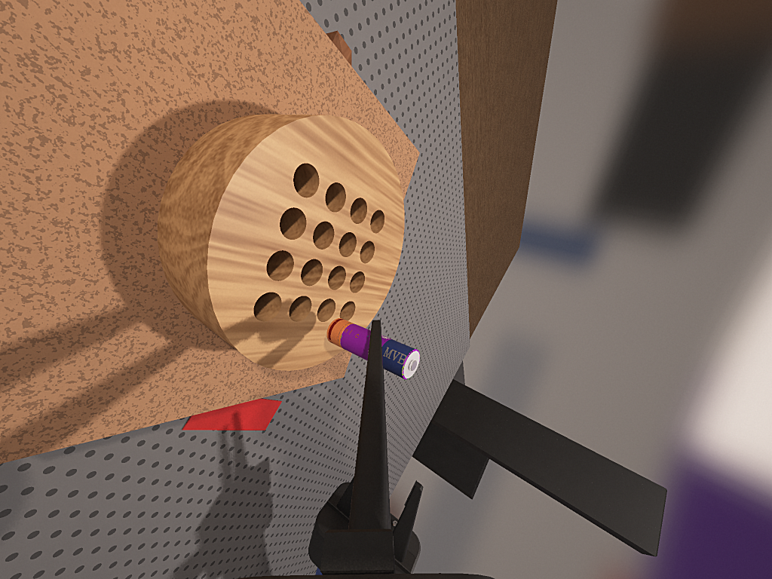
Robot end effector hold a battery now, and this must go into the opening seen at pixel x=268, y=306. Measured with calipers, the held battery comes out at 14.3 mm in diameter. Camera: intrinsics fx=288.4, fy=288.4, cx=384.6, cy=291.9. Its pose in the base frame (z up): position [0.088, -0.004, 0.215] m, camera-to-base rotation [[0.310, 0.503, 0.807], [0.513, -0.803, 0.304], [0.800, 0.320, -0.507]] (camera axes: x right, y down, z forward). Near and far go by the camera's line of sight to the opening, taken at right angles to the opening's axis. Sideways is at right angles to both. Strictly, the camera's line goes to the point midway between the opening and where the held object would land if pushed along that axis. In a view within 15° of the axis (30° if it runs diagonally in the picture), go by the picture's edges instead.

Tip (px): (336, 330)
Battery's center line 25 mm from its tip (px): (370, 345)
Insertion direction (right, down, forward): [-0.80, -0.32, 0.51]
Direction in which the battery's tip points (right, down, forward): [-0.78, -0.23, 0.58]
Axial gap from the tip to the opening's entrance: 16.7 mm
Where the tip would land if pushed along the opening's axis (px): (315, 319)
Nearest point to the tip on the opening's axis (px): (290, 319)
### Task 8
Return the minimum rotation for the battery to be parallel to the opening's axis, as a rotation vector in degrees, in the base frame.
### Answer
[2, 6, 0]
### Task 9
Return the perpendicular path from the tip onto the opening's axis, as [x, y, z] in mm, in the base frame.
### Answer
[-33.2, -10.0, 0.0]
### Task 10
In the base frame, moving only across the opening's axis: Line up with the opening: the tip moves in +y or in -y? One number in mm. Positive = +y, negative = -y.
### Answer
-10.0
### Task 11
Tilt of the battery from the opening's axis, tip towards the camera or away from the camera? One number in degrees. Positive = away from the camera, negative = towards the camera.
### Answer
6
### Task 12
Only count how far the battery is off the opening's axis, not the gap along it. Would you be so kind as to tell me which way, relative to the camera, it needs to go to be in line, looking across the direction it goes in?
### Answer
Toward the camera
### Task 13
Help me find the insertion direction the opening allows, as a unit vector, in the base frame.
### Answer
[0.00, 0.00, -1.00]
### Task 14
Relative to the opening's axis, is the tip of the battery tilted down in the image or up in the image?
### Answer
Down
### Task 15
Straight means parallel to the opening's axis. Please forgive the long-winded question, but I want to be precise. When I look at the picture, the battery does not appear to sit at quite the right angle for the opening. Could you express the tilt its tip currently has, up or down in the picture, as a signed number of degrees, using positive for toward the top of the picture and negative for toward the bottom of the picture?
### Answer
-3°
